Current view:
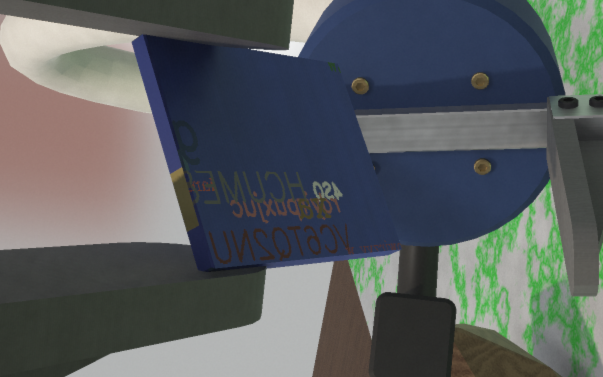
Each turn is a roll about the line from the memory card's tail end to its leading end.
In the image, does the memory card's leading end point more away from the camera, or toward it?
away

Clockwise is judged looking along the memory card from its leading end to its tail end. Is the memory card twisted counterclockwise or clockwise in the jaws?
clockwise

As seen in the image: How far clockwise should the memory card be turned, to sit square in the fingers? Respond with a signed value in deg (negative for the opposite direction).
30

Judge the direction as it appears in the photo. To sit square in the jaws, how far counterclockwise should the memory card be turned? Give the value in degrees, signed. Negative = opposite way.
-30
